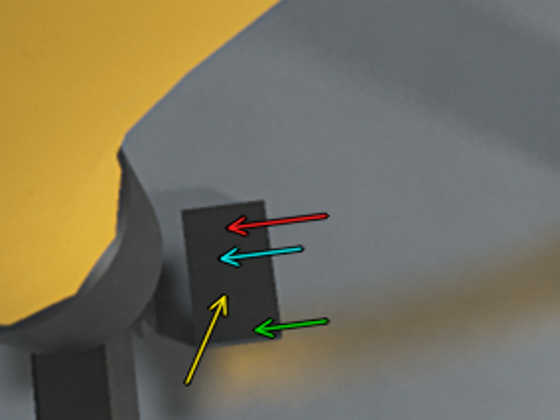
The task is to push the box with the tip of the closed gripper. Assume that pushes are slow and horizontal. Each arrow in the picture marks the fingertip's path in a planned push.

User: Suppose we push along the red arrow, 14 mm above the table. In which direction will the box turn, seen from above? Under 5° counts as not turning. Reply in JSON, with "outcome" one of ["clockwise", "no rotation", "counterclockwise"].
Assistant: {"outcome": "counterclockwise"}
